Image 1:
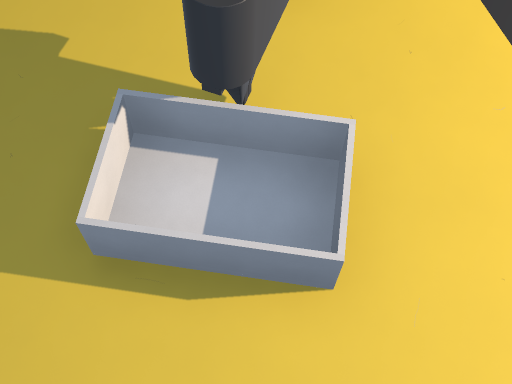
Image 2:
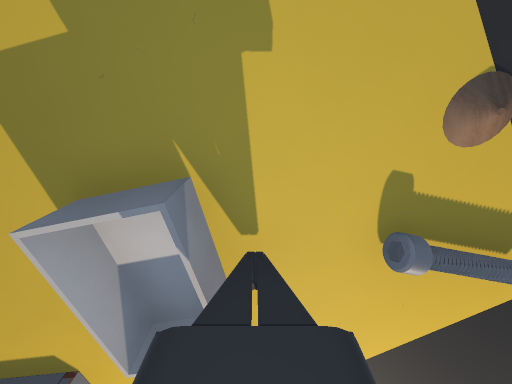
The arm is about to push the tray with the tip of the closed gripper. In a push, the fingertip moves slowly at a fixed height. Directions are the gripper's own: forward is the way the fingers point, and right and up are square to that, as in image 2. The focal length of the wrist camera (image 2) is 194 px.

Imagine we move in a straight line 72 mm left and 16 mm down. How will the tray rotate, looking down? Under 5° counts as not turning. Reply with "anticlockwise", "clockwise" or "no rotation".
no rotation
